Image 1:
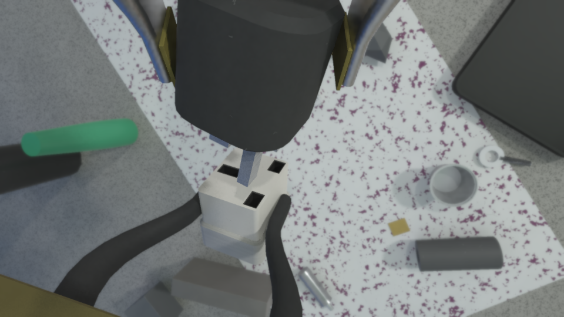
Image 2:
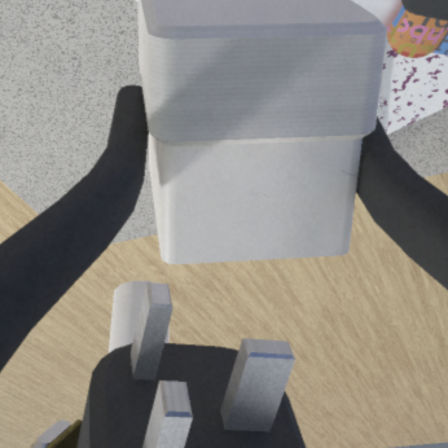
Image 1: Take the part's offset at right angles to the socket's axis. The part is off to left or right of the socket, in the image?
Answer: Left
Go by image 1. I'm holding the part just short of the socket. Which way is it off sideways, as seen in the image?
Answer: Left.
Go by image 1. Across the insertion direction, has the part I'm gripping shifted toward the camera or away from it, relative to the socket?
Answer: It has shifted toward the camera.
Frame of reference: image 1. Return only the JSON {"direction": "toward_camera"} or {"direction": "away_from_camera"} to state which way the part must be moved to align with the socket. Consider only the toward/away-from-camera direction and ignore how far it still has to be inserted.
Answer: {"direction": "away_from_camera"}
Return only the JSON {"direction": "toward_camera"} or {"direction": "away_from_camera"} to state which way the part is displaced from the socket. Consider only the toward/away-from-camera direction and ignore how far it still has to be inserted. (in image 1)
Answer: {"direction": "toward_camera"}
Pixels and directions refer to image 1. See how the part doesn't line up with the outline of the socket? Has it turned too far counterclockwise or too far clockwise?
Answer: clockwise
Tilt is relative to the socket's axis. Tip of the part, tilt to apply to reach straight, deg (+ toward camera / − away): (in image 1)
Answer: 4°
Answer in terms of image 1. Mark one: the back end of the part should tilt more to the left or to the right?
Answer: left
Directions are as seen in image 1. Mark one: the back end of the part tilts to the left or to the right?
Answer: right
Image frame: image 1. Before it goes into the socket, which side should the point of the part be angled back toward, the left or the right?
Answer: It should be angled back toward the right.
